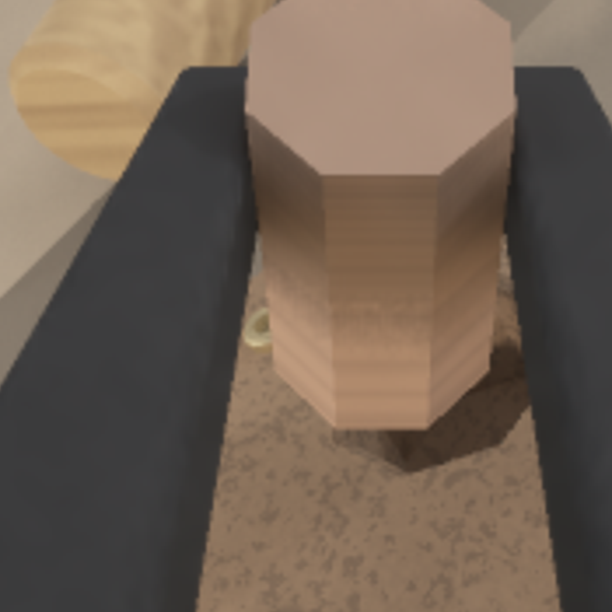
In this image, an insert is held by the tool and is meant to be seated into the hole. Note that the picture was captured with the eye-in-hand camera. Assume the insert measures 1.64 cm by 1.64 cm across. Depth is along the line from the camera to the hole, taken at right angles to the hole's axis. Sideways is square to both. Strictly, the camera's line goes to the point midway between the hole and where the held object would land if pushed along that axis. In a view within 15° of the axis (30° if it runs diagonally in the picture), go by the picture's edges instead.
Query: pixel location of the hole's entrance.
(440, 365)
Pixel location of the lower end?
(381, 331)
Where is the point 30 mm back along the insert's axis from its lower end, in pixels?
(380, 101)
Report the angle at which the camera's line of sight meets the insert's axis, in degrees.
29 degrees
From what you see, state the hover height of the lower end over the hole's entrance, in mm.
9 mm
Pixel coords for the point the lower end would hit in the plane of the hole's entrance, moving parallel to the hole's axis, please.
(427, 403)
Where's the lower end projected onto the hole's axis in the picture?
(396, 293)
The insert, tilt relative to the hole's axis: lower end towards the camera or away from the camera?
Away
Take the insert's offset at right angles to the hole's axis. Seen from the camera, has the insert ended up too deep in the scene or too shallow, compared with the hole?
Too shallow
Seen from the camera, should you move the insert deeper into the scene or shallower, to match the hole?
Deeper
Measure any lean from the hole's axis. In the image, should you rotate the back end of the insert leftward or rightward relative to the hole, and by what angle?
Leftward, 15°
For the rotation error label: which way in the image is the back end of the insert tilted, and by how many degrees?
Right, 15°
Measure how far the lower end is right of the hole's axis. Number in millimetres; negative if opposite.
-3
